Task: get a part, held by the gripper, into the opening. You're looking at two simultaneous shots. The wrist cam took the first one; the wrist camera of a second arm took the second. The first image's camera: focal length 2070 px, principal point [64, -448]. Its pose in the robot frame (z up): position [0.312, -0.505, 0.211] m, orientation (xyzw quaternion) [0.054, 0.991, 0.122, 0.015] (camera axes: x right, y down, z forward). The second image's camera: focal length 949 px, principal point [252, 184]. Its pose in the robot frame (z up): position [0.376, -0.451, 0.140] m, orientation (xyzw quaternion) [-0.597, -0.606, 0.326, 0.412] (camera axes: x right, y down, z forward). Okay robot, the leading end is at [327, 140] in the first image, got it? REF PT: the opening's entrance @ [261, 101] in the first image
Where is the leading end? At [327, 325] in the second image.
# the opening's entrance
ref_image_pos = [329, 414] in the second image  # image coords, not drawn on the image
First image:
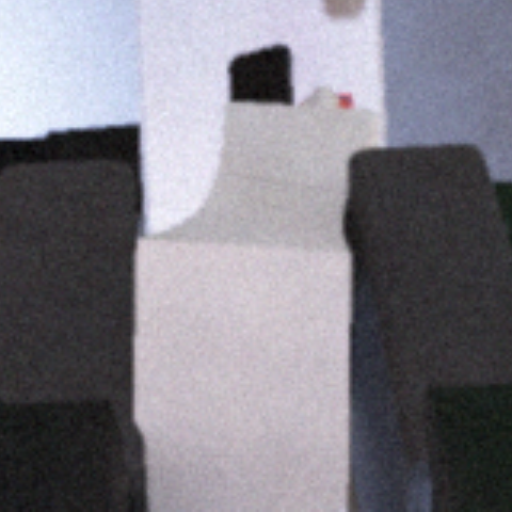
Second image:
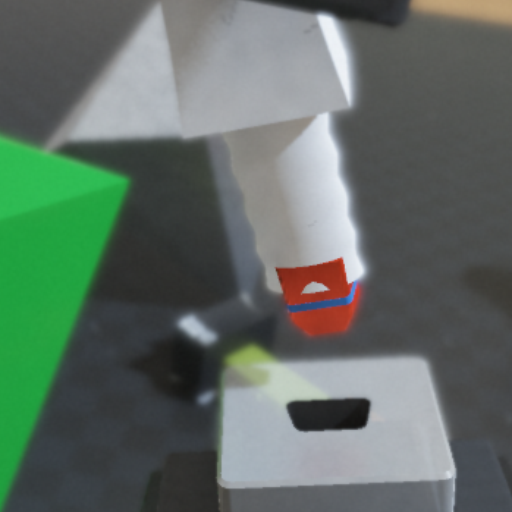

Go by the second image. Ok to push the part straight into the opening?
No. Swing the part's back end 10° right and 9° farther from the camera, pivoting on its leading end. Twist it 3° counterclockwise, as seen from its back end. Shift the part 3.7 mm closer to the camera. Then slide it straight in.
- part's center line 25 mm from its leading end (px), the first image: [299, 229]
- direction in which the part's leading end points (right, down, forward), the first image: [0.18, 0.09, 0.98]
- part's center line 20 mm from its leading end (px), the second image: [280, 146]
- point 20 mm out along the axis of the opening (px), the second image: [325, 222]
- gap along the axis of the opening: 7.3 mm
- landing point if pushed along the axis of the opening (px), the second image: [328, 388]
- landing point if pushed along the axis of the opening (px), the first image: [316, 101]
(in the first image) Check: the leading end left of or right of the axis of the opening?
right
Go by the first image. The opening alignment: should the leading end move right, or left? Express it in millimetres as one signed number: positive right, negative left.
-3.6
